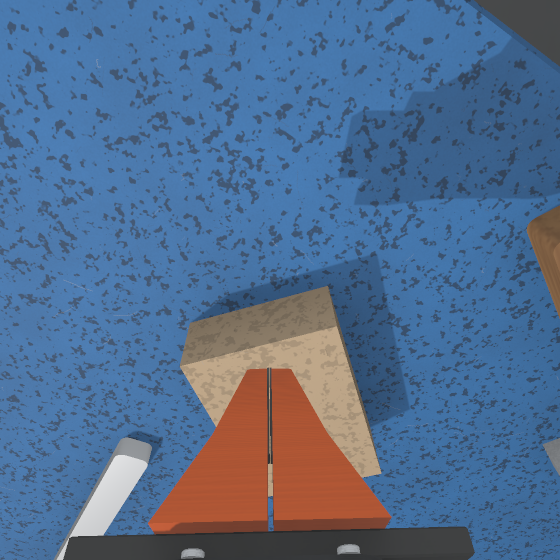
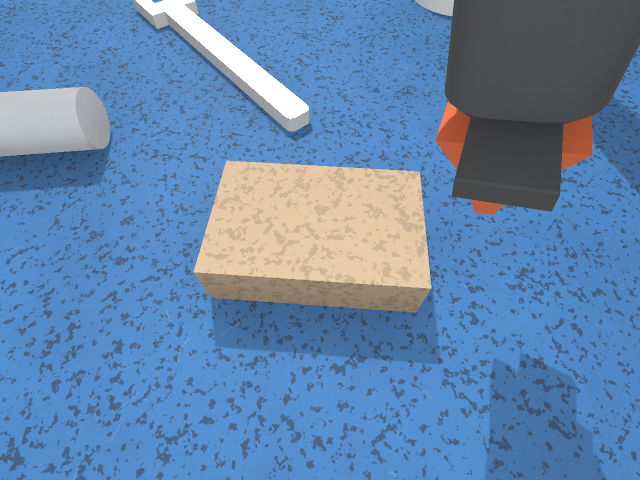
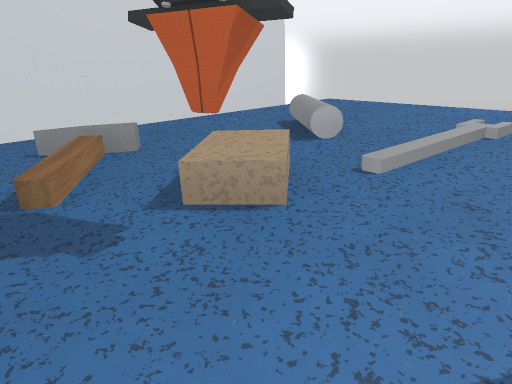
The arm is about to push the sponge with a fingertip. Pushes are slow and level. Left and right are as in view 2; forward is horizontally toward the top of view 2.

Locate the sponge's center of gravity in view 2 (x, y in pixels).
[317, 233]
